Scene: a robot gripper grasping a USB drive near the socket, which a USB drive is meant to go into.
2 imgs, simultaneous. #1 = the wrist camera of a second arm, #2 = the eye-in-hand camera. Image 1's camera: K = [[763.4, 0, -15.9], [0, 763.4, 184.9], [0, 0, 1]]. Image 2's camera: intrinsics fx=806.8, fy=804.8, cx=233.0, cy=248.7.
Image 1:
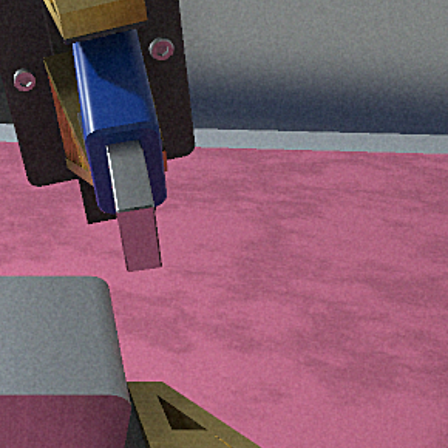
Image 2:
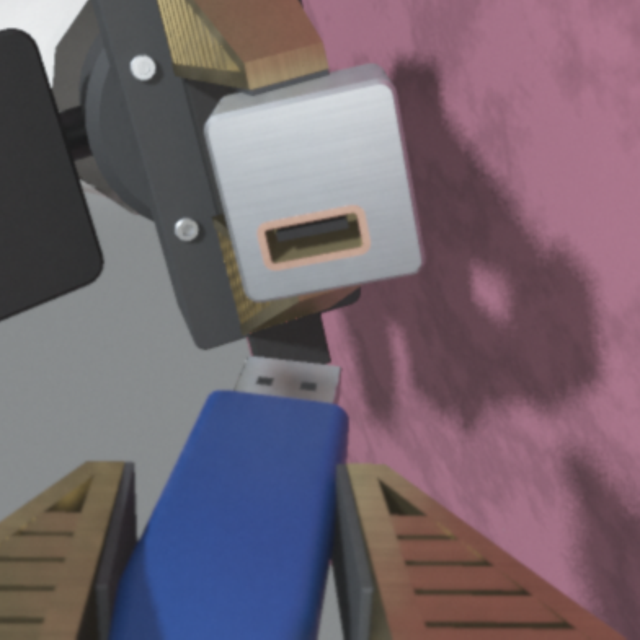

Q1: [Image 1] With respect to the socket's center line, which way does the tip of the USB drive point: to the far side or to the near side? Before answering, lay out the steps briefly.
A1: Tip at (140, 241)
30 mm back along its center line: (113, 89)
If it were straight, that would be at (108, 113)
The difference has a component of 23.4 px to the near side
At about 5.61 px/mm, that's 23.4 / 5.61 = 4.2 mm
Its rear end leans asin(4.2 / 30) = 8° that way, so its tip points to the far side
=> far side
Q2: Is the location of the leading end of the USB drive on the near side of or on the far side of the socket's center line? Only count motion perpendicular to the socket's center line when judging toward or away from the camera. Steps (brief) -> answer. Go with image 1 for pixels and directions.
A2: Image 1: tip at (140, 241), socket at (31, 341)
Image 2: tip at (293, 375), socket at (313, 238)
Let g be the gap along the axis, d the offset away from image 1's camera, and s the offset to the right in image 1
s ≈ 14.5 mm
In image 1 it looks 11.3 mm out along the axis: 0.75 g - 0.66 d + 0.07 s = 11.3
In image 2 it looks -2.6 mm across the axis (right is positive): 1.0 d + 0.01 s = -2.6
Solving: g = 11.3 mm, d = -2.7 mm
=> near side
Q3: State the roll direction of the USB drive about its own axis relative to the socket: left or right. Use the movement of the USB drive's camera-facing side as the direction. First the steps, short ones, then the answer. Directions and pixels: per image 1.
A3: Across its tip, its midline runs from (121, 244) to (158, 238)
Matched to the socket, that would run from (121, 241) to (158, 241)
So it's rolled about 14° left
=> left
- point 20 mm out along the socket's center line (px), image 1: (24, 229)
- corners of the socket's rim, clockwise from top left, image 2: (263, 230), (356, 211), (363, 246), (271, 264)
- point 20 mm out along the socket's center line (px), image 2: (313, 297)
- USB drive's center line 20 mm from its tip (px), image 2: (263, 473)
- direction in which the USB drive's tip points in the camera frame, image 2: [0.23, -0.37, 0.90]
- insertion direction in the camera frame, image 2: [0.09, -0.34, 0.94]
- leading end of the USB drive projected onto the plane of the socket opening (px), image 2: (295, 336)
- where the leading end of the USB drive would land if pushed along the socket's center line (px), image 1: (156, 308)
